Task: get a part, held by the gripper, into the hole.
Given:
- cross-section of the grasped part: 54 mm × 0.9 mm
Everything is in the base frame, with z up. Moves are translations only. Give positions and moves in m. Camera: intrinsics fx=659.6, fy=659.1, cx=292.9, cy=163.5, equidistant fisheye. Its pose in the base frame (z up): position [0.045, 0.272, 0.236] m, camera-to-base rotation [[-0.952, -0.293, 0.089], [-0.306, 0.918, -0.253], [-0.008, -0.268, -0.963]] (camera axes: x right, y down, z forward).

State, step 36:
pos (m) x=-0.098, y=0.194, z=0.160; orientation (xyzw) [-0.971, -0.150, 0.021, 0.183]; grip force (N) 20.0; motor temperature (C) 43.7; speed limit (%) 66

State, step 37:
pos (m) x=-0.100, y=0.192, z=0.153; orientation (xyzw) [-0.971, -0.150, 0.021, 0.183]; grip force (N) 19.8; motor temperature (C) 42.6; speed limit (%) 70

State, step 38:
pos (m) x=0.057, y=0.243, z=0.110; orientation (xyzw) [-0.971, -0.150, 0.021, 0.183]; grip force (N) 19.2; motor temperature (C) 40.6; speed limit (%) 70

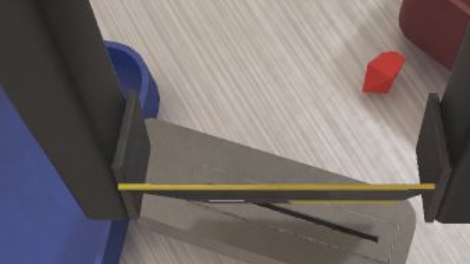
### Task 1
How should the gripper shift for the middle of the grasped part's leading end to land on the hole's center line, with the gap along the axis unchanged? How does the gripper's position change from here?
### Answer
x=0.002, y=0.003, z=0.000

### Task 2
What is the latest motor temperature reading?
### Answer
40.6 C

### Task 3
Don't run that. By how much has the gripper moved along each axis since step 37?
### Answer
x=0.157, y=0.051, z=-0.043
